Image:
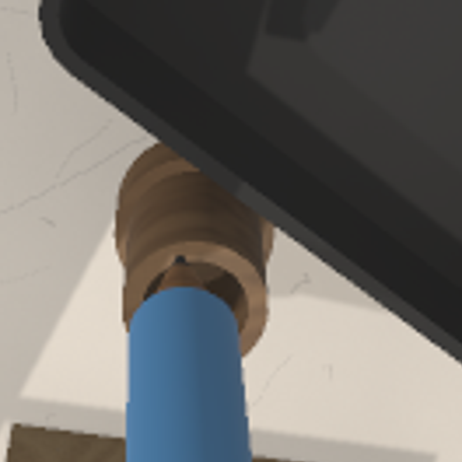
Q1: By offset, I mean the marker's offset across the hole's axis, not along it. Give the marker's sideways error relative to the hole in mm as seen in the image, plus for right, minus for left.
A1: -2 mm
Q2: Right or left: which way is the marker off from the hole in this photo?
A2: It's off to the left.
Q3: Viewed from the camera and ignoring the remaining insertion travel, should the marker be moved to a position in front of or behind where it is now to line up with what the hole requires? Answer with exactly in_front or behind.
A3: behind
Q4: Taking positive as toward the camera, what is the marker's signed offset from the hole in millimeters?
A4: +8 mm
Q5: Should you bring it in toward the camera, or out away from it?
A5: Out away from it
